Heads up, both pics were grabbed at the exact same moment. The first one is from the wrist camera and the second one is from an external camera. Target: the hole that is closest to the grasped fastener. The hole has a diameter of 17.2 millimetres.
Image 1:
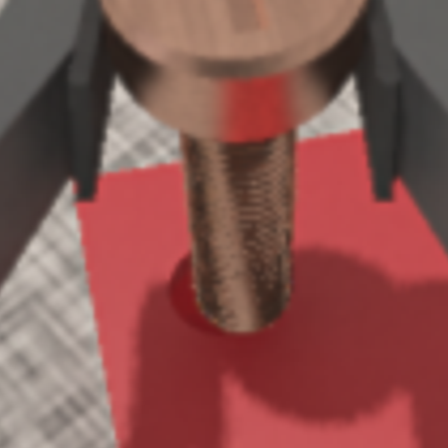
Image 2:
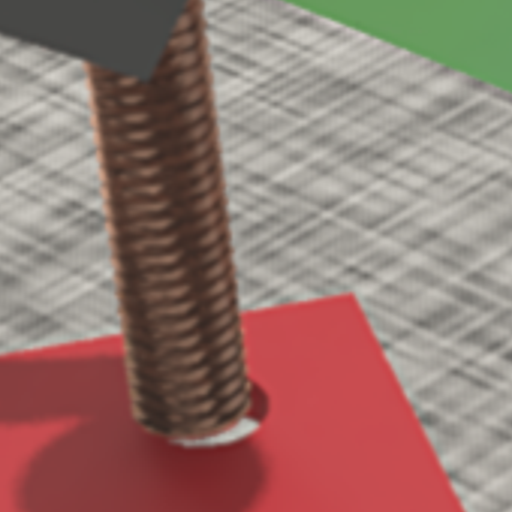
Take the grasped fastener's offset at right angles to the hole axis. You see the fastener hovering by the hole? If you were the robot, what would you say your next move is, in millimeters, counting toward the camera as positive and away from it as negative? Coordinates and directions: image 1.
-2 mm
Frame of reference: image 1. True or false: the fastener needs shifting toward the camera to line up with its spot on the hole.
False
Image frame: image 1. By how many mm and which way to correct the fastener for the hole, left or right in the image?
4 mm left
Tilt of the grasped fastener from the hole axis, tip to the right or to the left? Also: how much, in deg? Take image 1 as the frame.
1° right
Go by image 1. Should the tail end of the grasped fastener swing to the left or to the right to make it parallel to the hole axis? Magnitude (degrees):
1° right
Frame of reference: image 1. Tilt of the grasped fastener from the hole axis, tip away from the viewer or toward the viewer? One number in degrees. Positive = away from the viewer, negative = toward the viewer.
2
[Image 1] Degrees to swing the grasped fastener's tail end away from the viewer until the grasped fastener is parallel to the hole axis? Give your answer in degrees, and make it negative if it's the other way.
2
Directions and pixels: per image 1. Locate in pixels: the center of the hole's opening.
[220, 288]
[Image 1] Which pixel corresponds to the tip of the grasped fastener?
[243, 290]
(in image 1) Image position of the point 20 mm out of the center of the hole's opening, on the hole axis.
[219, 230]
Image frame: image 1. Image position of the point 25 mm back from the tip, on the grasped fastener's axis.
[241, 223]
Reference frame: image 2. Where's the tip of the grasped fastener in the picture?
[192, 409]
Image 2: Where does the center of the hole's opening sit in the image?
[204, 407]
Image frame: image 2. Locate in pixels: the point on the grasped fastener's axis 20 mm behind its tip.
[175, 280]
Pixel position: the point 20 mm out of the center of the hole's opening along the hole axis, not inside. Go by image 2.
[194, 279]
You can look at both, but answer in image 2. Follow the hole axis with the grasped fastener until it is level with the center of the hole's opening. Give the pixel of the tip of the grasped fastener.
[193, 424]
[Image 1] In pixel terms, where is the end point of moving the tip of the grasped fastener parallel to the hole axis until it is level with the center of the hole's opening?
[243, 296]
